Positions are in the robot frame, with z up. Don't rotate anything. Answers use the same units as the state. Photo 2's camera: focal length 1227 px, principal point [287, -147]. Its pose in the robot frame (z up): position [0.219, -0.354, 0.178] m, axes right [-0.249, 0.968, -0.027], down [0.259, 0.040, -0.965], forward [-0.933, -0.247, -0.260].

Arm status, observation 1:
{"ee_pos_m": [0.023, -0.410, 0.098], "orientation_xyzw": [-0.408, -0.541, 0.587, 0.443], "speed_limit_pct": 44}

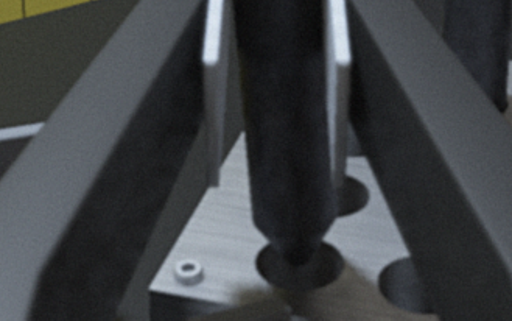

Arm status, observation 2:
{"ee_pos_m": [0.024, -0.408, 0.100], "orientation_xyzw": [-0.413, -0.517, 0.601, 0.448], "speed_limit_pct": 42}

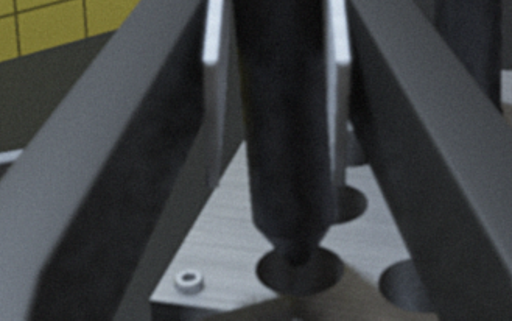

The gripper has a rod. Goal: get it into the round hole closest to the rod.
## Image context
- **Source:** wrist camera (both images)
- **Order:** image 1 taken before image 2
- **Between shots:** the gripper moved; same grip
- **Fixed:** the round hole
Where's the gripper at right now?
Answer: [0.024, -0.408, 0.100]
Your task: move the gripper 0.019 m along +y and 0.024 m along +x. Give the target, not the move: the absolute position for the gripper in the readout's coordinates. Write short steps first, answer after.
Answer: Now at [0.024, -0.408, 0.100]
Move by [0.024, 0.019, 0.000]
x: 0.024 + 0.024 = 0.048
y: -0.408 + 0.019 = -0.389
z: 0.100 + 0.000 = 0.100
=> [0.048, -0.389, 0.100]
